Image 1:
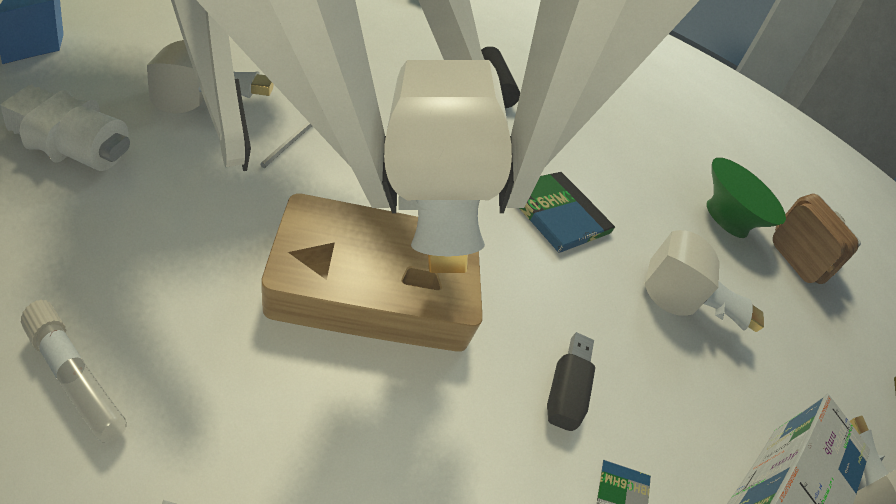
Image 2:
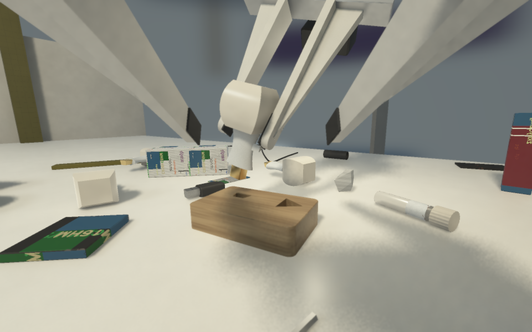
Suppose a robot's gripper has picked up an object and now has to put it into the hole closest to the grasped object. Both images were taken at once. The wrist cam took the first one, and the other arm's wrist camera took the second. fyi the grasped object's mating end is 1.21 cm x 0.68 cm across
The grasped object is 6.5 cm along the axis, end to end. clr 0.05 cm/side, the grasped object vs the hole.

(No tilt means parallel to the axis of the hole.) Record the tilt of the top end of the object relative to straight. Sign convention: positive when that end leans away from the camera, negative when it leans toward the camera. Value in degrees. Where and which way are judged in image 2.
-9°
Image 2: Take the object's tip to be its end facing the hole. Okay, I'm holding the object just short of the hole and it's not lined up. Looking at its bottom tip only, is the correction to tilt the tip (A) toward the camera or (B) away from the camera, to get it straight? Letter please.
A
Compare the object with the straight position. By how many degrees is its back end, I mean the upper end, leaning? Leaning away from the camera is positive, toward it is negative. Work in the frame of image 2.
-9°
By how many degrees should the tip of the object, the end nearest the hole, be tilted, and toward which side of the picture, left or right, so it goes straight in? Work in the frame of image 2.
13° to the right
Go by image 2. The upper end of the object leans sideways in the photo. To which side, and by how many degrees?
Right, 13°
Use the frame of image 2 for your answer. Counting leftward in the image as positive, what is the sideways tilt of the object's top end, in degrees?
-13°
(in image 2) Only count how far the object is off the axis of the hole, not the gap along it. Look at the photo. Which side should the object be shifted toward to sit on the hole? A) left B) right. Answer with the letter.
B
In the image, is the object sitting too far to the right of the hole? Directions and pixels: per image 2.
No
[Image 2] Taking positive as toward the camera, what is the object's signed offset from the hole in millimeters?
-6.2 mm
